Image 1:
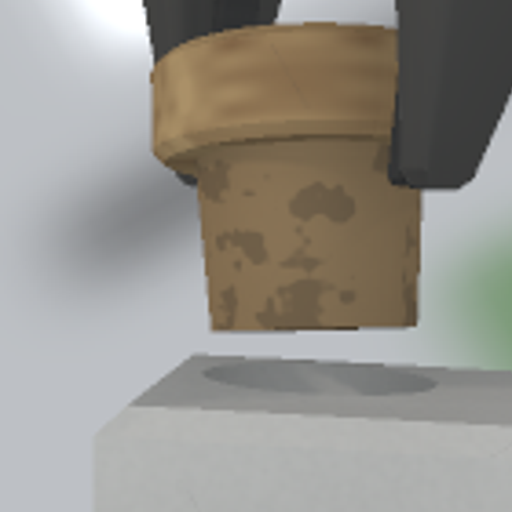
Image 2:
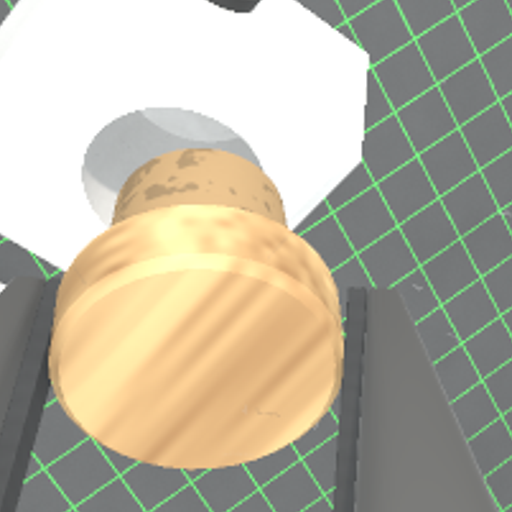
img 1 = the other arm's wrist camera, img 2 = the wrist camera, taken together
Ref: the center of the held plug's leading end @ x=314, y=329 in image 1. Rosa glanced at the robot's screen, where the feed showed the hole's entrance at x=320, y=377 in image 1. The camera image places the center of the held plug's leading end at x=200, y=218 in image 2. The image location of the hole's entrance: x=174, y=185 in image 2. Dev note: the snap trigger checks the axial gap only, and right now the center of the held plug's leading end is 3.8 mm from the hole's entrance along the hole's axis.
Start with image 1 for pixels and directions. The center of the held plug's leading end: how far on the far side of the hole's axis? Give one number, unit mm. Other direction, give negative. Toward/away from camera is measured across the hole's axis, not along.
3.5
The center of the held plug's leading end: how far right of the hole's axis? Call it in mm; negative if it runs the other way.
-0.7
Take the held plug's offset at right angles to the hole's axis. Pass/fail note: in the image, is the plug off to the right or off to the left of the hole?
Off to the left
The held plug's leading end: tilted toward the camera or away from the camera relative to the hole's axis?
toward
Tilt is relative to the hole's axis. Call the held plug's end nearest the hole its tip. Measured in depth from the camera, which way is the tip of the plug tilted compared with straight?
Toward the camera
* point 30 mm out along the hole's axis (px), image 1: x=336, y=30
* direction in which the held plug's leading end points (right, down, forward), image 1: [0.03, 1.00, 0.07]
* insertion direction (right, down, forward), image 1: [-0.04, 0.98, 0.17]
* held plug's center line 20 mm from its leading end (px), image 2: x=199, y=343
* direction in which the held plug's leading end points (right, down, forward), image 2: [-0.12, -0.62, 0.77]
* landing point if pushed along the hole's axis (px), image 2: x=204, y=197
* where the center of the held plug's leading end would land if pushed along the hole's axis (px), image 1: x=312, y=371
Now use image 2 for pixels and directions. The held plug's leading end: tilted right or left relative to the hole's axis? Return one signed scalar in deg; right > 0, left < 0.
-7
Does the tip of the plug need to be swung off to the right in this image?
Yes.
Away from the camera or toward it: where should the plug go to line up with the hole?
Toward it
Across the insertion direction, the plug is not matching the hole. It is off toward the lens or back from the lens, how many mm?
Back from the lens, 0.6 mm.
